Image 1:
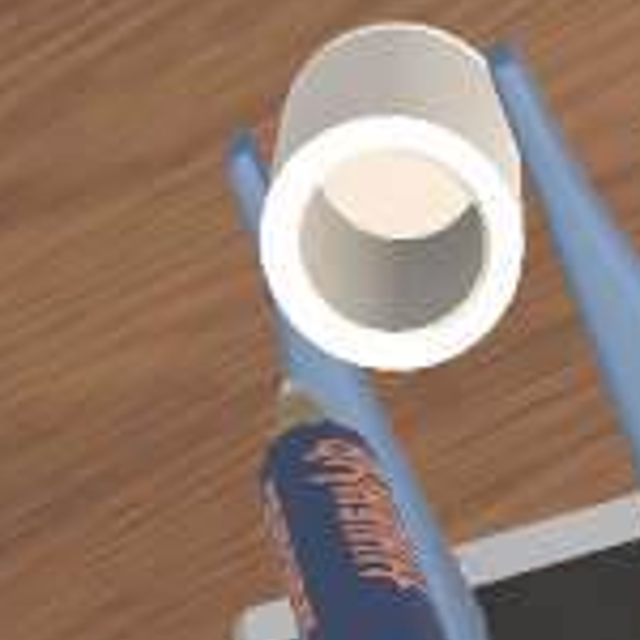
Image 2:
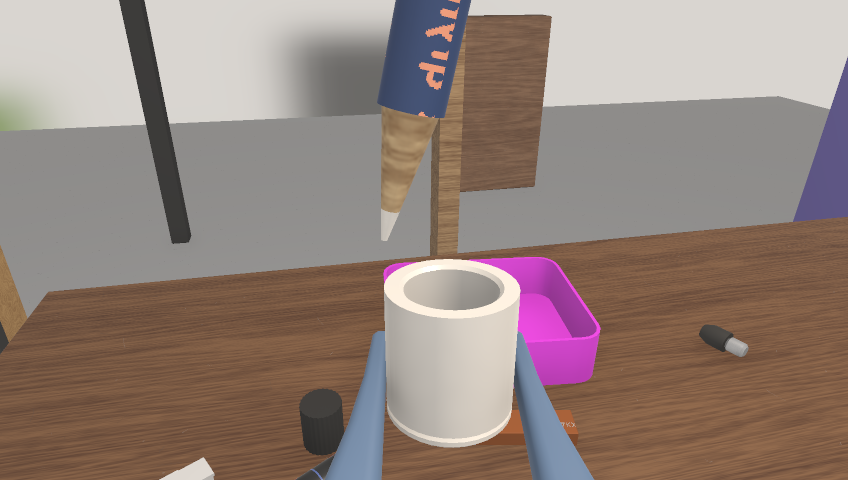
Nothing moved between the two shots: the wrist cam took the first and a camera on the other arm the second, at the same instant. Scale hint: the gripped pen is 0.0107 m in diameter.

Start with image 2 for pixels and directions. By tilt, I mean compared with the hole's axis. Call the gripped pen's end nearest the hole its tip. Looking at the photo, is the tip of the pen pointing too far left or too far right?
It's pointing too far left.
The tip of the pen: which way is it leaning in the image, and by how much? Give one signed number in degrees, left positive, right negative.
12°
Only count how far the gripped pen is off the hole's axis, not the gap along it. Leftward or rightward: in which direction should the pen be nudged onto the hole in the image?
Rightward
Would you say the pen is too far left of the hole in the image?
Yes
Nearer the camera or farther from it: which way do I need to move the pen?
Farther from it.
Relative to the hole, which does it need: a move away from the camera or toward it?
away
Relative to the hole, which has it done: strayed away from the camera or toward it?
toward
